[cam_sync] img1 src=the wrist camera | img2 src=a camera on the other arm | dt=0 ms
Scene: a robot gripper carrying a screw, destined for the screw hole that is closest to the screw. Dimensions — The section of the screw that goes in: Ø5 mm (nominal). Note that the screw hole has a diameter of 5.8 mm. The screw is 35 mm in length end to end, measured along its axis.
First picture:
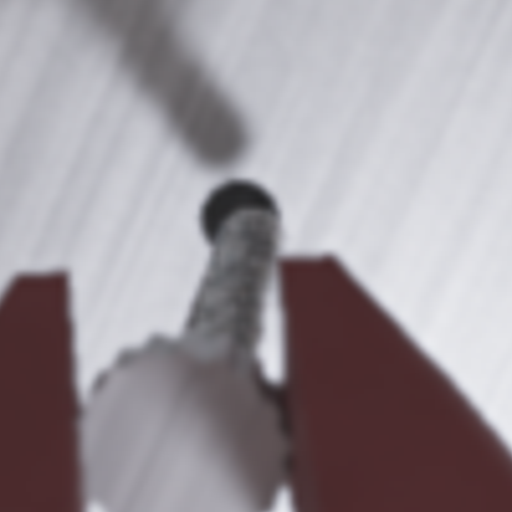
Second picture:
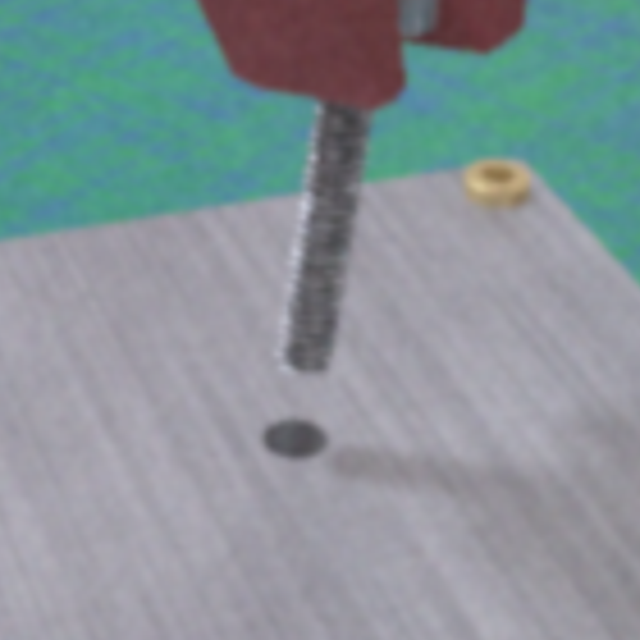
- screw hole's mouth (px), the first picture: [239, 218]
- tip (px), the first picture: [253, 243]
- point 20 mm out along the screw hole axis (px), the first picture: [259, 310]
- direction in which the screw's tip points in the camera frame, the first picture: [0.15, -0.29, 0.94]
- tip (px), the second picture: [302, 365]
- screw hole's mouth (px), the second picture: [295, 439]
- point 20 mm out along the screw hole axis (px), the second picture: [306, 245]
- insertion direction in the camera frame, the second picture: [0.01, 0.85, 0.53]
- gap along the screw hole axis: 8 mm
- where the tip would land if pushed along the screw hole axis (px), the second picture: [298, 445]
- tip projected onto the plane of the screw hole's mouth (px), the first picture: [245, 207]
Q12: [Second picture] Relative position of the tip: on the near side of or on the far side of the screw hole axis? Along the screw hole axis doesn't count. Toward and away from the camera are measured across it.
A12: near side
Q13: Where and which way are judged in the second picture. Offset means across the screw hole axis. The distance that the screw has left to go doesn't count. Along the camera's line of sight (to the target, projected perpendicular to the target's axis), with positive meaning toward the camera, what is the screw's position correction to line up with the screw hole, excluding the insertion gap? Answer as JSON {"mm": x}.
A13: {"mm": -1}
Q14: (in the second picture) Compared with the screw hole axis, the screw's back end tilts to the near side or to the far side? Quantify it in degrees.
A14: 8.8 degrees to the far side
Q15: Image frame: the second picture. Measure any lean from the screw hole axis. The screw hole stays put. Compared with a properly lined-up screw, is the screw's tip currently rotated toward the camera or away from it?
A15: The tip is rotated 8.8° toward the camera.
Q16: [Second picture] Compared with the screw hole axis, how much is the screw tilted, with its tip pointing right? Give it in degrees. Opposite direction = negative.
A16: -5.5
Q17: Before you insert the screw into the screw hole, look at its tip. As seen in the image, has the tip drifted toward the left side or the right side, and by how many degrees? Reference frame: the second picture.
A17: The left side, 5.5 degrees
